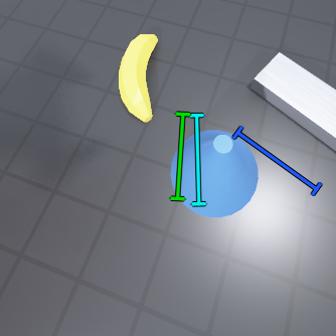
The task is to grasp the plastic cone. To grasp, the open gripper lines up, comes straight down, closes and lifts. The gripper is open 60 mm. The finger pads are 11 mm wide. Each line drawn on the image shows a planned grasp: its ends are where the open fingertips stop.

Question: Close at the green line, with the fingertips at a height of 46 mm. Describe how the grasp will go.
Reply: The fingers miss it, and close on air.
